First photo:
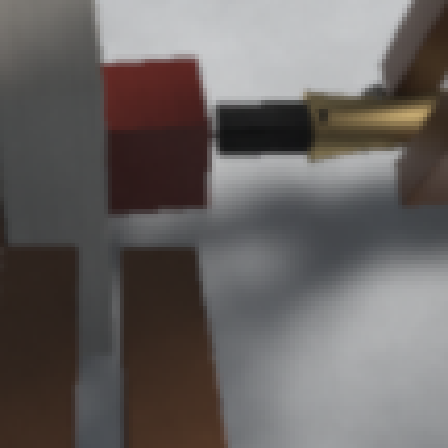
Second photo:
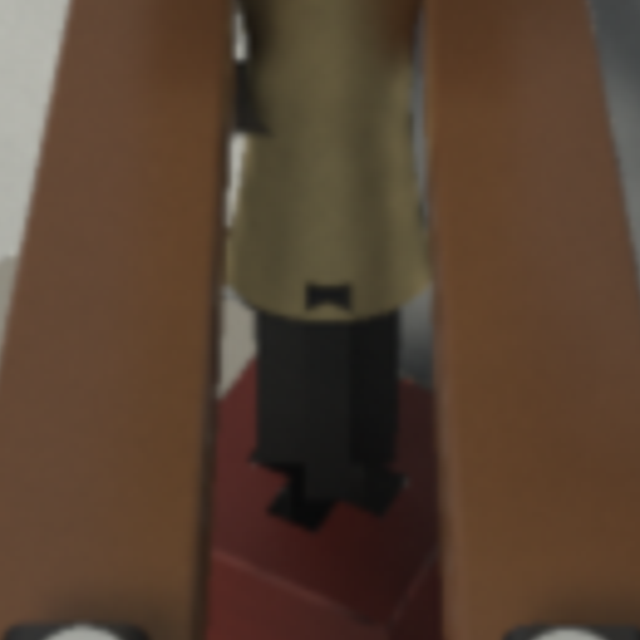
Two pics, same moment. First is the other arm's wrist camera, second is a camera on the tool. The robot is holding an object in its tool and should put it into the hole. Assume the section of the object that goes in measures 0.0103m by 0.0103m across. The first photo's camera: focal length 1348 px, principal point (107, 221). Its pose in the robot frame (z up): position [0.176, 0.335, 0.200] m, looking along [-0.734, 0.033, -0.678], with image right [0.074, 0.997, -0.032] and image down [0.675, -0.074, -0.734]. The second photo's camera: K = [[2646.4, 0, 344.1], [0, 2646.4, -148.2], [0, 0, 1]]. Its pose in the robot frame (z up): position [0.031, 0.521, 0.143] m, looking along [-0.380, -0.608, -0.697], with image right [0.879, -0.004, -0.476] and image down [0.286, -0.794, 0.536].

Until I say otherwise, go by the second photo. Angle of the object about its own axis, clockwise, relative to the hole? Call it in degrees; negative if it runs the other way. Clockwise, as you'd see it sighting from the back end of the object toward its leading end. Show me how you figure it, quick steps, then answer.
Across its leading end, its midline runs from (261, 448) to (392, 448)
Matched to the hole, that would run from (269, 424) to (385, 472)
So it's rolled about 28° counterclockwise
Answer: -28

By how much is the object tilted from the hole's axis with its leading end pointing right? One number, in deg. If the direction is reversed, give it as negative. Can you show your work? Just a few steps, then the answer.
Leading end at (327, 448)
30 mm back along its center line: (328, 142)
If it were straight, that would be at (323, 156)
The difference has a component of 5.5 px right
At about 14.78 px/mm, that's 5.5 / 14.78 = 0.4 mm
Its back end leans asin(0.4 / 30) = 1° that way, so its leading end points left
Answer: -1

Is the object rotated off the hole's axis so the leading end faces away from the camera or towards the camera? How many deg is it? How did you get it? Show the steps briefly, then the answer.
If it were straight, the object would be seen about 40° from end-on
It's seen about 42° from end-on
Its back end leans 42 - 40 = 2° away from the camera, so its leading end points towards the camera
Answer: towards, 2°

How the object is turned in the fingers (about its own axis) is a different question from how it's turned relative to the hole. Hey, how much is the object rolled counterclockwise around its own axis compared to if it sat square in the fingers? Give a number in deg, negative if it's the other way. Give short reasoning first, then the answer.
Across its leading end, its midline runs from (261, 448) to (392, 448)
Square in the fingers, that would run from (261, 448) to (392, 448)
So it's rolled about 0°
Answer: 0
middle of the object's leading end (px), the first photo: (215, 130)
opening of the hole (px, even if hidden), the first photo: (203, 131)
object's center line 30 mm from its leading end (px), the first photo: (363, 124)
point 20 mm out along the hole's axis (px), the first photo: (303, 124)
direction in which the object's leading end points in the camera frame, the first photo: [-1.00, 0.05, -0.07]
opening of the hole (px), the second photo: (327, 468)
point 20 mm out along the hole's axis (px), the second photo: (325, 283)
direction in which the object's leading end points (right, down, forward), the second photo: [-0.01, 0.82, 0.57]
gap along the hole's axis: 2.4 mm
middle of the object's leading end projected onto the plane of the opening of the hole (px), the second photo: (327, 469)
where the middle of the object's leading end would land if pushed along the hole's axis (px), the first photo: (203, 131)
